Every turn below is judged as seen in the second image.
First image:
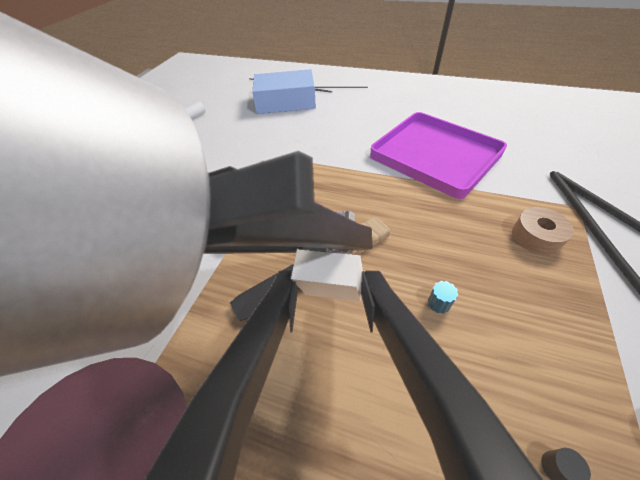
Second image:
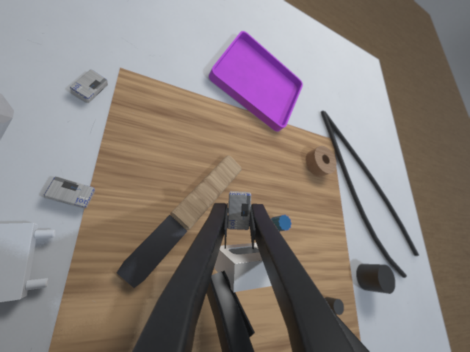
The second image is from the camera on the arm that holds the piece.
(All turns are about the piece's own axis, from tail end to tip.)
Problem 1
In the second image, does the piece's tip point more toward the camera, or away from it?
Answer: away
